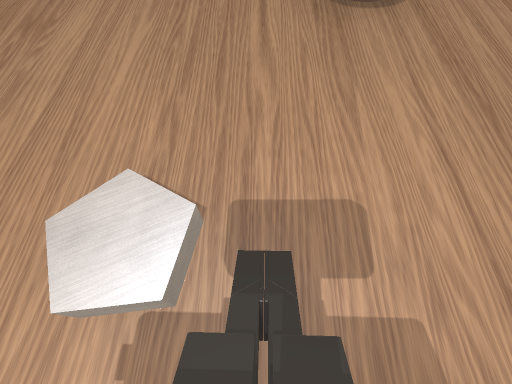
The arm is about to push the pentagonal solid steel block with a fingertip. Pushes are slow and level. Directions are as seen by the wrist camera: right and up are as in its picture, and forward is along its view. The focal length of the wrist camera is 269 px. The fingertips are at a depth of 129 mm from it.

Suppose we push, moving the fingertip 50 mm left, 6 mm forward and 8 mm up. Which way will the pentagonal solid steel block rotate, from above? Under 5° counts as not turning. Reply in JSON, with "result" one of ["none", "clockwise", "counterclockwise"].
{"result": "none"}
